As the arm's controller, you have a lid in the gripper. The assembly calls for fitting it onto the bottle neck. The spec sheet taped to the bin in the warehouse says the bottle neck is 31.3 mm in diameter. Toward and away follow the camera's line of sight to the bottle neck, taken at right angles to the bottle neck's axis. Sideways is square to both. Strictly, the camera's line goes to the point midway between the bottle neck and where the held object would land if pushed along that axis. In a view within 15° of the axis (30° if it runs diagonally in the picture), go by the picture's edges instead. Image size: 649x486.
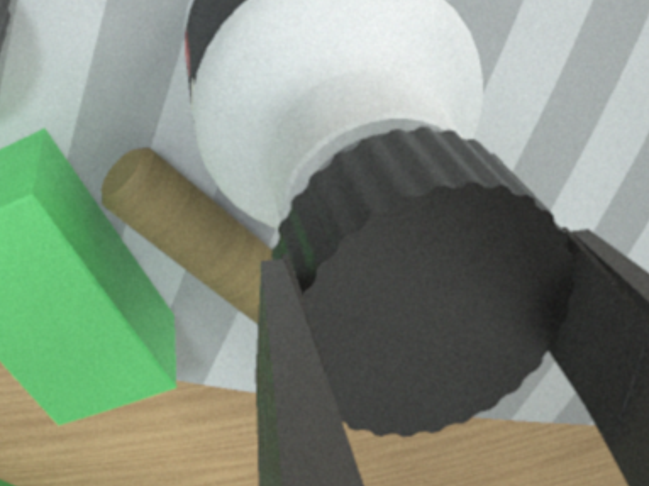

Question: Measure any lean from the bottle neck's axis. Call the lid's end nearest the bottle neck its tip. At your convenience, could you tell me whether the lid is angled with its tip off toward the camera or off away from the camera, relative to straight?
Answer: Away
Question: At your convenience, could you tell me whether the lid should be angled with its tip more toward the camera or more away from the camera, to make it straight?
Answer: Toward
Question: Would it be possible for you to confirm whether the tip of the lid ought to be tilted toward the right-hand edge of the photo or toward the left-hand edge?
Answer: It ought to be tilted toward the right-hand edge.
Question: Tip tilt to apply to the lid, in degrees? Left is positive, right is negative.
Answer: -5°
